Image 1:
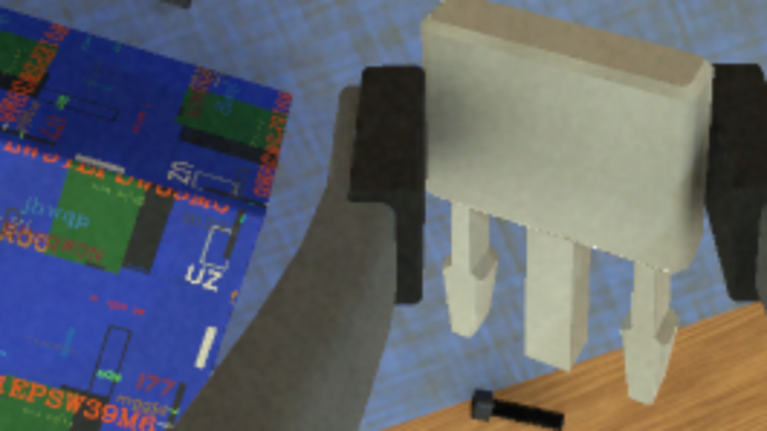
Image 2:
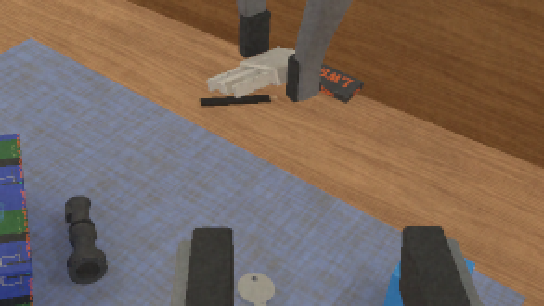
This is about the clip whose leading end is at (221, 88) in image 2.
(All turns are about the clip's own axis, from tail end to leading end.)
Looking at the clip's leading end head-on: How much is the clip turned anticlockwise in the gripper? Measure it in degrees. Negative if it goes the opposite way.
27
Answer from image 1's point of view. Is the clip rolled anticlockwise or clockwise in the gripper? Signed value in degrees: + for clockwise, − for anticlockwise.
27
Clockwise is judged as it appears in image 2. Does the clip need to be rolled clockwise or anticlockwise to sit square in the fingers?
clockwise
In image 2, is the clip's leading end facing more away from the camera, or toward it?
toward
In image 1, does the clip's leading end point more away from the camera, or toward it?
away
